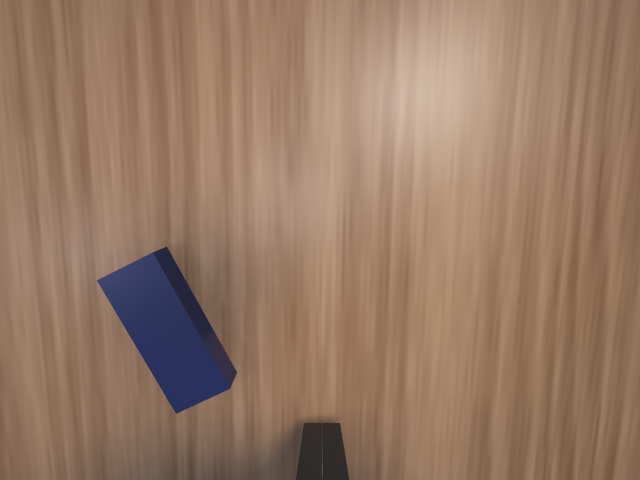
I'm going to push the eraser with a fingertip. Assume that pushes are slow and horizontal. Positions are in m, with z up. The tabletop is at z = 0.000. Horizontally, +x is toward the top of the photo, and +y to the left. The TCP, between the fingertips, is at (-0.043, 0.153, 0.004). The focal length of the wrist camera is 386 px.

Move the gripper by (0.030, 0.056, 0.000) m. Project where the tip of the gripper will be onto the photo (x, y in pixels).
(157, 363)

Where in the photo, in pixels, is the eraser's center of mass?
(171, 329)

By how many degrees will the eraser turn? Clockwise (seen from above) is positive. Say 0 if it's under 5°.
30
